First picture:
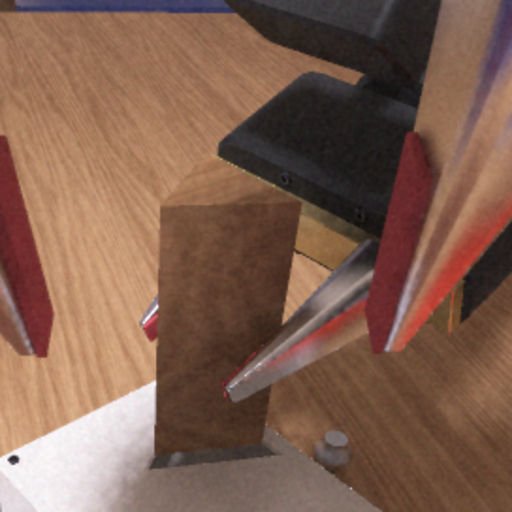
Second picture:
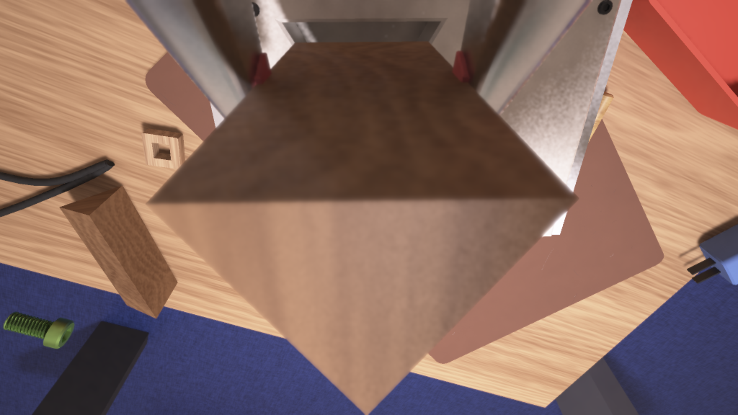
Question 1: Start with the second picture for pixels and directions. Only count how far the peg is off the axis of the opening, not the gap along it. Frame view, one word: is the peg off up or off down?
down
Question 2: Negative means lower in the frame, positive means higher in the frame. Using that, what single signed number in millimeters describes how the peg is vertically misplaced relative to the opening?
-2.4 mm
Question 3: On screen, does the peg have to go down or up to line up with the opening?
Up
